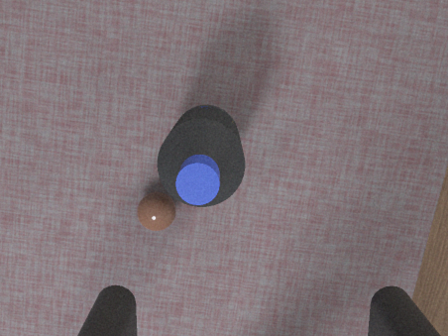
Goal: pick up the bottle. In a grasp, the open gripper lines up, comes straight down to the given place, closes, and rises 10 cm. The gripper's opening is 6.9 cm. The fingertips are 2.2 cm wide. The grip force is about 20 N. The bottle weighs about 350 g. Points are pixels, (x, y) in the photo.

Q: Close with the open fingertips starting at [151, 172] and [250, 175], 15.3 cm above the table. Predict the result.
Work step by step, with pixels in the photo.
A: Way in: clear.
The fingers overlap it by 2.6 cm from their tips.
Width at the pads: 2.7 cm
Once gripped, the pads press on it head-on.
Weight: about 350 g
Center of mass: [203, 151], 0.1 cm horizontally from the middle of where it's gripped
The pads can hold that.
Answer: It's held firmly, and lifts cleanly.
